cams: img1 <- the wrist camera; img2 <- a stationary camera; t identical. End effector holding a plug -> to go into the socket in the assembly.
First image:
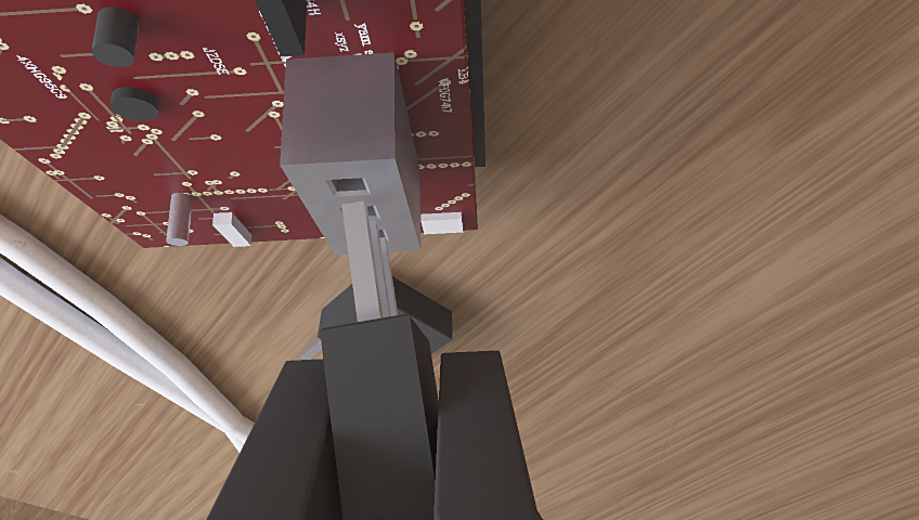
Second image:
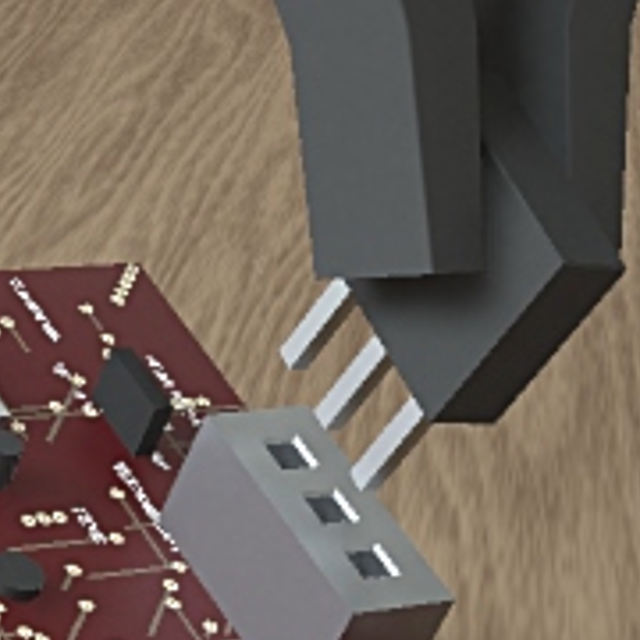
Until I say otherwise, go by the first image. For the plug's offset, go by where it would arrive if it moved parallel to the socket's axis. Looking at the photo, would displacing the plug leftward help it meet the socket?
Yes
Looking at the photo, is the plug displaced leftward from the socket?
No
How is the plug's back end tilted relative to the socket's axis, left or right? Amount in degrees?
right, 8 degrees
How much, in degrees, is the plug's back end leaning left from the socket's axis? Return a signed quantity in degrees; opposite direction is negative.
-8
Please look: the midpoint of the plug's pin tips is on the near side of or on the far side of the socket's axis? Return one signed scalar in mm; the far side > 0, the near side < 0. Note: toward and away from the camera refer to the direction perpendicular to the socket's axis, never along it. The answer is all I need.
-7.4
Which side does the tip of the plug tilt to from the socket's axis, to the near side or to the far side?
near side
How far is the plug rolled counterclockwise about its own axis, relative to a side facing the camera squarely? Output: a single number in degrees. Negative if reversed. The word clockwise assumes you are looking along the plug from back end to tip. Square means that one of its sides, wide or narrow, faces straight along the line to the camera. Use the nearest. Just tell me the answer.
7
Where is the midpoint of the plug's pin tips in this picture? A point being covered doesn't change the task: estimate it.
(366, 225)
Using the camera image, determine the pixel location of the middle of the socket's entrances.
(360, 214)
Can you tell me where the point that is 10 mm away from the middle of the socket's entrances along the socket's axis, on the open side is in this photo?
(359, 285)
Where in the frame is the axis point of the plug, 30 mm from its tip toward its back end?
(403, 481)
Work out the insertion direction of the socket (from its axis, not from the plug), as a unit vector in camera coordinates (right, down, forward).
[-0.04, -0.94, 0.35]
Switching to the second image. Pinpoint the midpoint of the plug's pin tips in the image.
(327, 420)
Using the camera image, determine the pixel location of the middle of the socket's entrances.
(329, 506)
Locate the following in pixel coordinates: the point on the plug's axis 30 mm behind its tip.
(500, 204)
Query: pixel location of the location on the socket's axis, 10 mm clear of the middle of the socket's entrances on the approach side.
(368, 429)
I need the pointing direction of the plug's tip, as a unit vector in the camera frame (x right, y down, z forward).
[-0.47, 0.55, 0.69]
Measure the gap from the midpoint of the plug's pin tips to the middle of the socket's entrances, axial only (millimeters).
4.7 mm
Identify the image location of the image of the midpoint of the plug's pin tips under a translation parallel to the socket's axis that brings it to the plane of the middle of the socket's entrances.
(309, 456)
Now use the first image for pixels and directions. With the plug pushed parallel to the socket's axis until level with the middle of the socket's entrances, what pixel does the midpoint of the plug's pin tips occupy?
(367, 189)
